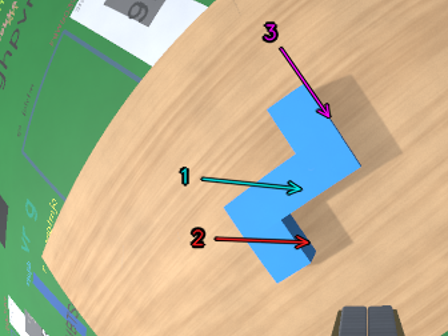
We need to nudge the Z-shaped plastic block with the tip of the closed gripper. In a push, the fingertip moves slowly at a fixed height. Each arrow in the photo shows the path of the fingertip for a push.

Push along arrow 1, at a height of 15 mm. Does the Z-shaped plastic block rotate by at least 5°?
Yes.
